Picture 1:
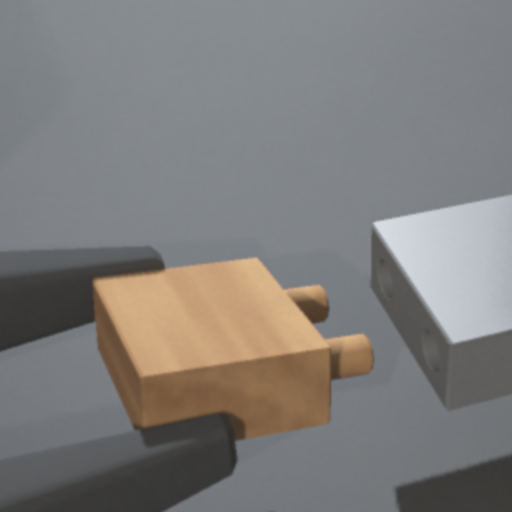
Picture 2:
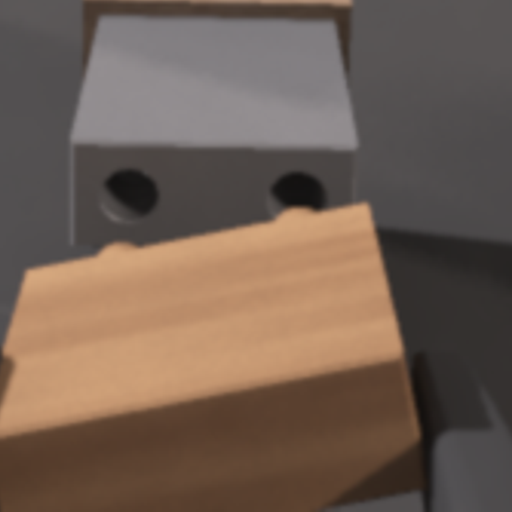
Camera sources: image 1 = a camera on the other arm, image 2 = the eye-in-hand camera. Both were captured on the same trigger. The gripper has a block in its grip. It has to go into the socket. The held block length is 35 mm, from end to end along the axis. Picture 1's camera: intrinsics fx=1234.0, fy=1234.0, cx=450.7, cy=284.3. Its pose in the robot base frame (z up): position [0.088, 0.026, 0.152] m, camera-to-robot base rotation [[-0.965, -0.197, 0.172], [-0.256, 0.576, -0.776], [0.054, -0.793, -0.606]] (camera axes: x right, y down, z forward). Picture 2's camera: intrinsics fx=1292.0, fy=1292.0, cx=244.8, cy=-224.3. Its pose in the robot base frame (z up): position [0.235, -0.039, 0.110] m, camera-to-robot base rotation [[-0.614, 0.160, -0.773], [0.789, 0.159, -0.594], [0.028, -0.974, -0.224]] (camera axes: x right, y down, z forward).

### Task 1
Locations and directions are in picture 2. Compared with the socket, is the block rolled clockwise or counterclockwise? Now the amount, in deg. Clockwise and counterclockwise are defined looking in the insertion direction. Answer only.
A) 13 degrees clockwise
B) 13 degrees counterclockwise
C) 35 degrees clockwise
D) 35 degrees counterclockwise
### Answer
B

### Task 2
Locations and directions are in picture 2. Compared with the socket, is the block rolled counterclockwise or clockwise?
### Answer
counterclockwise
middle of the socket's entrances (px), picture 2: (213, 197)
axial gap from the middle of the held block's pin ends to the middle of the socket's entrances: 10 mm
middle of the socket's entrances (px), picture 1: (407, 313)

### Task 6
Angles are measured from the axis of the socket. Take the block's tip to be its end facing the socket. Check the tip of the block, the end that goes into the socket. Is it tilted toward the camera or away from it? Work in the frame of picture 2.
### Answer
Away from it

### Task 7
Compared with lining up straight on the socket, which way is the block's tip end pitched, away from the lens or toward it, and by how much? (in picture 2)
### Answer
Away from the lens, 6°

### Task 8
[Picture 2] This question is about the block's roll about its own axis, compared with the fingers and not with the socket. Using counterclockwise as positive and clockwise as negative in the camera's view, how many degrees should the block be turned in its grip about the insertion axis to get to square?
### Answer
-13°

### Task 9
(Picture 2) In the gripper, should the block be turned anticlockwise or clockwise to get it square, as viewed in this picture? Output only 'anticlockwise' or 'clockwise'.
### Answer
clockwise
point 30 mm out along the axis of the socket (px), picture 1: (224, 355)
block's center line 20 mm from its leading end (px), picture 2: (208, 355)
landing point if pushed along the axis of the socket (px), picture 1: (406, 313)
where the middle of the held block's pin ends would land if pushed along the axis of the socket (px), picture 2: (211, 197)
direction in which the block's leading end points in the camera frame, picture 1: [0.90, -0.13, 0.41]
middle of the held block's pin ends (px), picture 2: (210, 250)
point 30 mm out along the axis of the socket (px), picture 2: (208, 371)
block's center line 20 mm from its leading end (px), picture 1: (220, 346)
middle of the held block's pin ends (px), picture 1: (345, 327)

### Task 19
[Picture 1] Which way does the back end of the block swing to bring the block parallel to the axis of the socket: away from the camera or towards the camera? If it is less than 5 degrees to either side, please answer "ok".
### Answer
ok
